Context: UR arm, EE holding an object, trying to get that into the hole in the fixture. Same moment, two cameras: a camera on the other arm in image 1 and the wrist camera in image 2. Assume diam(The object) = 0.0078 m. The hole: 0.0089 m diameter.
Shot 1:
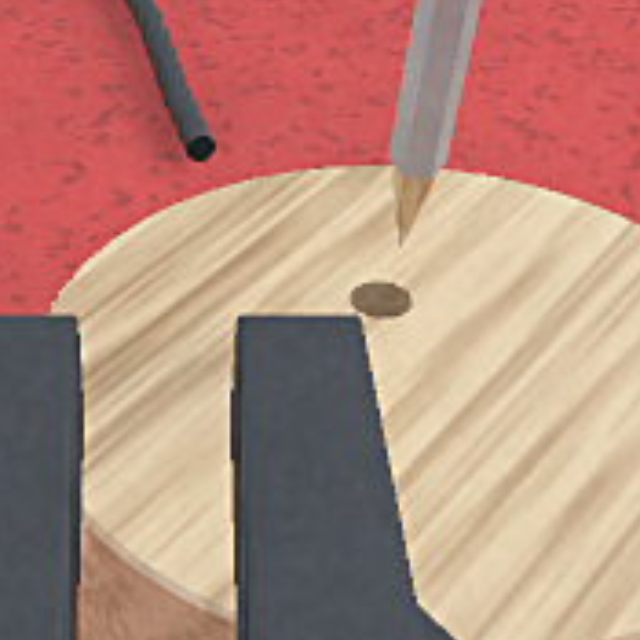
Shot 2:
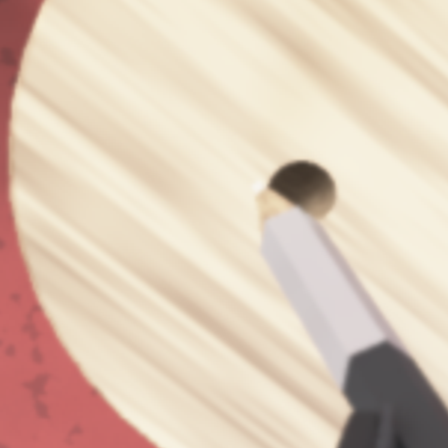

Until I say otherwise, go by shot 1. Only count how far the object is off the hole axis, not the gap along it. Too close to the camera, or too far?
Too far.
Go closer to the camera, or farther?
Closer.
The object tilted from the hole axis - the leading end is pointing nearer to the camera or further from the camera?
Further
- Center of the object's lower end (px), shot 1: (399, 245)
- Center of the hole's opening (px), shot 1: (380, 299)
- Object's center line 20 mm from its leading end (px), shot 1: (419, 148)
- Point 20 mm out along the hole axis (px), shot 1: (389, 179)
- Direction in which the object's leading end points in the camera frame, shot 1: [-0.03, 0.68, 0.73]
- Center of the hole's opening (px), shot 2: (301, 192)
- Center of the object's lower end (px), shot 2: (256, 184)
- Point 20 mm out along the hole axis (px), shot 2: (296, 257)
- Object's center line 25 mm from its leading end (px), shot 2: (306, 262)
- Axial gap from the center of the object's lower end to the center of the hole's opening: 5.5 mm
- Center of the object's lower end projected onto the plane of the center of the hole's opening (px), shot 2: (259, 168)
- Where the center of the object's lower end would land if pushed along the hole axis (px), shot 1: (397, 276)
